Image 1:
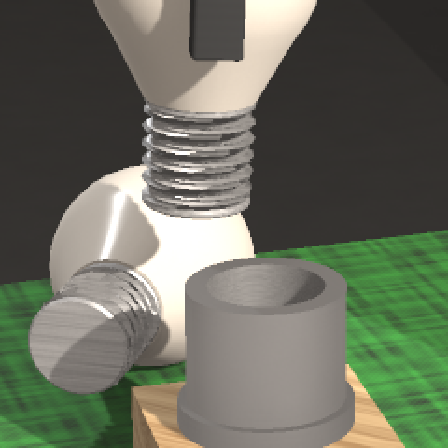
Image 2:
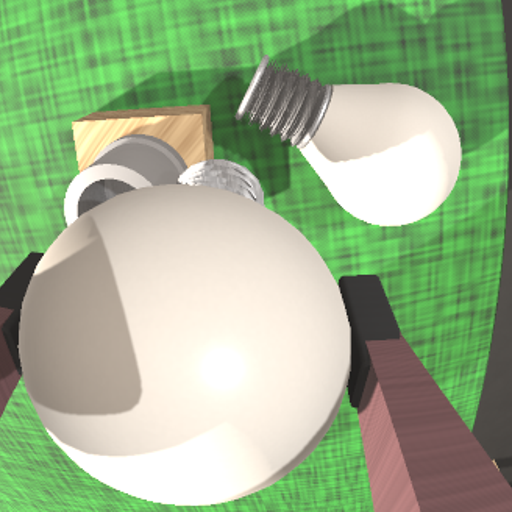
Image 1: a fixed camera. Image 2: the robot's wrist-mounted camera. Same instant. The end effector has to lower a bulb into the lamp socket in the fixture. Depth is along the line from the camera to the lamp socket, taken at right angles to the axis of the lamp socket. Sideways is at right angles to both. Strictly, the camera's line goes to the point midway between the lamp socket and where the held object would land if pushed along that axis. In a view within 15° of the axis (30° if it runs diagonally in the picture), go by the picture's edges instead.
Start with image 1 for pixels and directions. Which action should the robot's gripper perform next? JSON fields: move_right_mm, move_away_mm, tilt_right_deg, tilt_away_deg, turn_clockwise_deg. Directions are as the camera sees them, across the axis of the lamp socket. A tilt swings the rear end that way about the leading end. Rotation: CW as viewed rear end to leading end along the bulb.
{"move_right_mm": 15.7, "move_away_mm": -33.0, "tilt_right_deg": -3, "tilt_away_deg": -1, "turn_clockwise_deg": 0}
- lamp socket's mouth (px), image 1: [266, 285]
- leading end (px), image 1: [196, 202]
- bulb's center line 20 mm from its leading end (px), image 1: [199, 121]
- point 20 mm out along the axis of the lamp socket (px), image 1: [265, 200]
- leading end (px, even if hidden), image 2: [218, 200]
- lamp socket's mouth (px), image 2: [114, 218]
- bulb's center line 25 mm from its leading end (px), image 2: [207, 245]
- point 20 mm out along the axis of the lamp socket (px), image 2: [91, 246]
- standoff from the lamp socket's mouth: 0.82 cm
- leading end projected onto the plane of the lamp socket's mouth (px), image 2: [221, 190]
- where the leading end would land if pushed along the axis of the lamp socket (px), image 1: [196, 235]

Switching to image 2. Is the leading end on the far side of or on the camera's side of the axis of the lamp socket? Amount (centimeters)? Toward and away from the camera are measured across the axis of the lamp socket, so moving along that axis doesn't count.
2.74 cm to the camera's side

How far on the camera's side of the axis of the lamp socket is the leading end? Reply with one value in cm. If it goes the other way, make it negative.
+2.74

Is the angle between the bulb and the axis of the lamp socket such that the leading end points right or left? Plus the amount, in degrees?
2° left

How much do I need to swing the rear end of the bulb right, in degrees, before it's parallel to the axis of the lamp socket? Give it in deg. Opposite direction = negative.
-2

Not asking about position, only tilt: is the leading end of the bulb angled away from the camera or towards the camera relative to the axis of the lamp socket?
towards

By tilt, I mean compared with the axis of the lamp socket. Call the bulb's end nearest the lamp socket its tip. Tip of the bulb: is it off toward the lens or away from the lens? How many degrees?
Toward the lens, 2°
